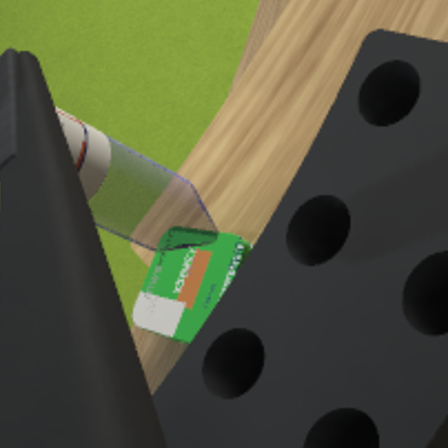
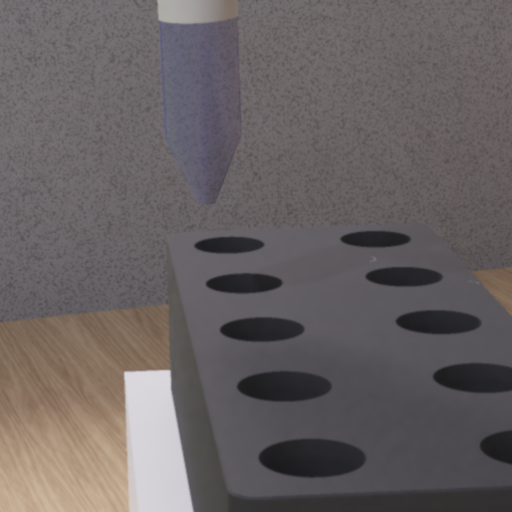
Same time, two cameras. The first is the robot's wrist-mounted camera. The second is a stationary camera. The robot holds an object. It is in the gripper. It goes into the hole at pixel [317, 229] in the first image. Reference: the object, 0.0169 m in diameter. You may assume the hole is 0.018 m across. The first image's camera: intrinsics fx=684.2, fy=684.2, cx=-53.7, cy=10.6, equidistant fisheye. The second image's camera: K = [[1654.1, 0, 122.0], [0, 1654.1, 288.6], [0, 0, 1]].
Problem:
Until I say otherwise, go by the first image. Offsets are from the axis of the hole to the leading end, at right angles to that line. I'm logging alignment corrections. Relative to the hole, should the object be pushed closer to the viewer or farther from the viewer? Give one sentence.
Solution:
It should be pushed closer to the viewer.

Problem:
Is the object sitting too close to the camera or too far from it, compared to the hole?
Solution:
Too far

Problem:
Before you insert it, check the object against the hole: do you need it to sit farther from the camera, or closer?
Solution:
Closer

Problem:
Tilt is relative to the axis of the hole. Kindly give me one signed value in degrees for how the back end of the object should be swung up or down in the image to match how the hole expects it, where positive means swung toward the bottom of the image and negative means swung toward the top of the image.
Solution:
-2.7°

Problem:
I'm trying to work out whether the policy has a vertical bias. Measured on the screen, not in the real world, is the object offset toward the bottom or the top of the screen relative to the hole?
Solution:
Bottom

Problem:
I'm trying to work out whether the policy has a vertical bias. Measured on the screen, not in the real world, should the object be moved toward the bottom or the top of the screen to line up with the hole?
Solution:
Top
